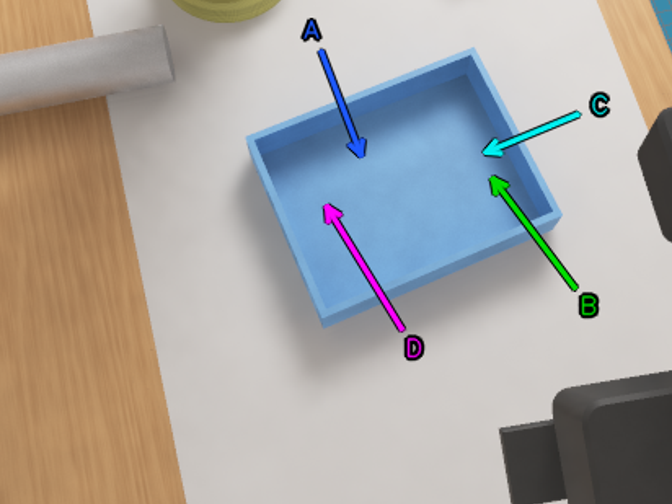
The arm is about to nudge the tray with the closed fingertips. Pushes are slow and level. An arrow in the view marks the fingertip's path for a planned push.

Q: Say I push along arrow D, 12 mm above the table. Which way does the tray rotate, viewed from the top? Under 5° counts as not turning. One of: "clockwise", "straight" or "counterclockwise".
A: clockwise
